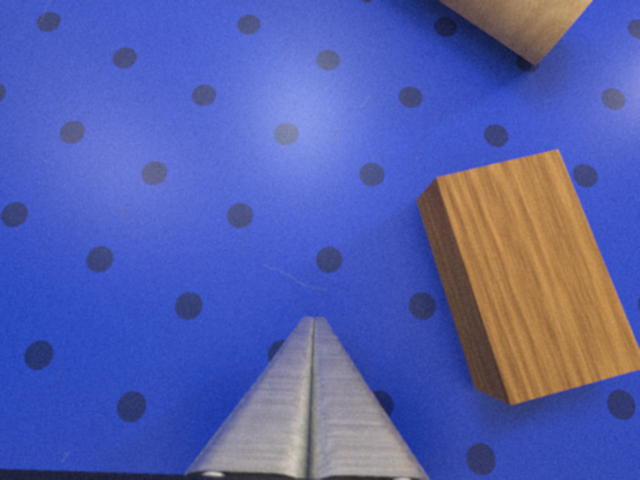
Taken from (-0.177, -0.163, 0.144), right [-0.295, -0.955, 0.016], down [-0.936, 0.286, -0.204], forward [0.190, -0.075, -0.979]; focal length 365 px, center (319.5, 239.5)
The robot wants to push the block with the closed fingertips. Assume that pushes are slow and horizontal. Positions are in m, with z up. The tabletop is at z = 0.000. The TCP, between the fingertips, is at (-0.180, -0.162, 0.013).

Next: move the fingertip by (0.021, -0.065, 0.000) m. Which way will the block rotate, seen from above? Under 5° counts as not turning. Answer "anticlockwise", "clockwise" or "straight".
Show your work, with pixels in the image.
The push goes from (313, 324) to (463, 216).
In the image, it goes mostly right.
The center of mass is at (515, 272).
The push's line passes above the center of mass.
Pushing right, above the center of mass, turns it clockwise.
Answer: clockwise
